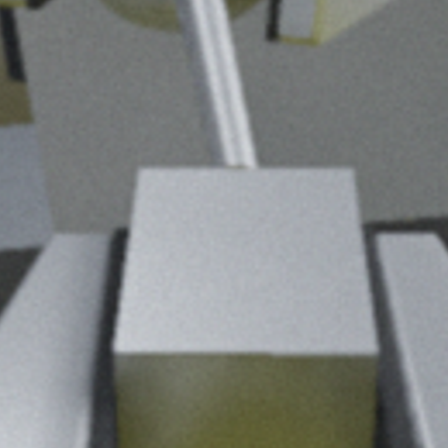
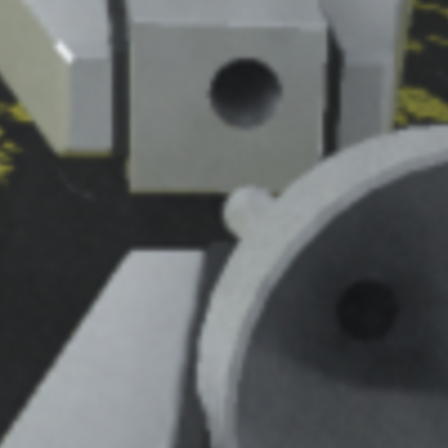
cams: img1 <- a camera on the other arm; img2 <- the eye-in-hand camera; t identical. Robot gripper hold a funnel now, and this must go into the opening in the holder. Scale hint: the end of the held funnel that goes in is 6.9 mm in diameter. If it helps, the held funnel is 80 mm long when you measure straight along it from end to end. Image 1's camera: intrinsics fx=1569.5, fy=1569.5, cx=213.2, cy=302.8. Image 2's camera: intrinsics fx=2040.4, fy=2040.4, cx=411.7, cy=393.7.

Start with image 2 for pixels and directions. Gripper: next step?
Tilt the funnel's rear end 9.1 degrees left and 6.7 degrees away from the camera, pivoting on its tip. Move the funnel 3 mm right and 5 mm towards the camera. Then slide it straight in.
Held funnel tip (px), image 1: [237, 183]
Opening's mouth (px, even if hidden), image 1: [226, 236]
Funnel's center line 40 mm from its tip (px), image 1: [203, 25]
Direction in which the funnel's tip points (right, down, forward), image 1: [0.11, 0.62, -0.77]
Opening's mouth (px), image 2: [245, 93]
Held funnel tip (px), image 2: [250, 212]
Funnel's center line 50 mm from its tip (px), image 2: [371, 313]
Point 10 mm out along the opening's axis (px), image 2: [251, 117]
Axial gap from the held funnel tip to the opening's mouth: 25 mm
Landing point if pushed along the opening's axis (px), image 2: [235, 143]
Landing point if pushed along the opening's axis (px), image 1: [235, 285]

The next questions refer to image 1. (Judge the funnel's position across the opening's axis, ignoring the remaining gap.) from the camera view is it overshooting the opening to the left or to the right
to the right

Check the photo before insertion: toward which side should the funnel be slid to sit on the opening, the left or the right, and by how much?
The left, 1 mm
